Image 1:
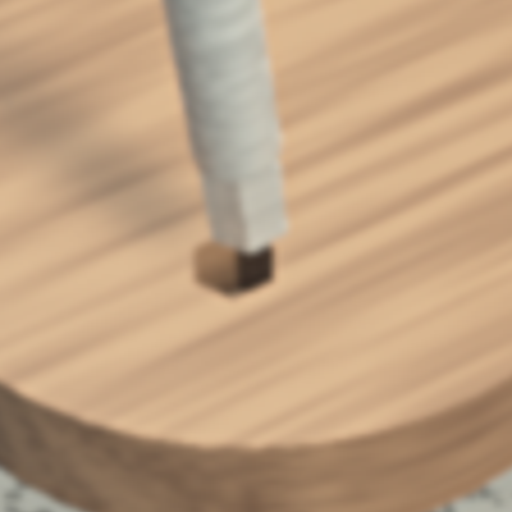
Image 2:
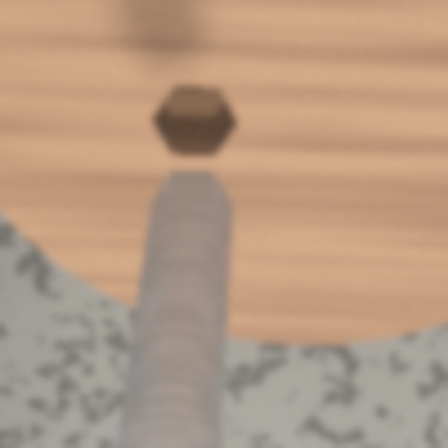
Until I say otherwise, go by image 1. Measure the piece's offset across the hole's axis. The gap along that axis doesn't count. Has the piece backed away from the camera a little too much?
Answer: No
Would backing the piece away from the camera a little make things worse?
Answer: No
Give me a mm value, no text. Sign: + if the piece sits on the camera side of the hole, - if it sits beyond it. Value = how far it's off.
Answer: 3.7
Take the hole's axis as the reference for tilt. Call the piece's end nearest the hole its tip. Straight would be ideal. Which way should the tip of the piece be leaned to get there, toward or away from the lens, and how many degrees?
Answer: Away from the lens, 3°
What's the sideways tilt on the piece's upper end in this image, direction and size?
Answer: Left, 5°
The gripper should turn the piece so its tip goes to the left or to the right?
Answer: So the tip goes to the left.
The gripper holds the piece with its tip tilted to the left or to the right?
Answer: The tip is tilted to the right.
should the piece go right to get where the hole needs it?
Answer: no
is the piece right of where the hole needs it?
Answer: yes
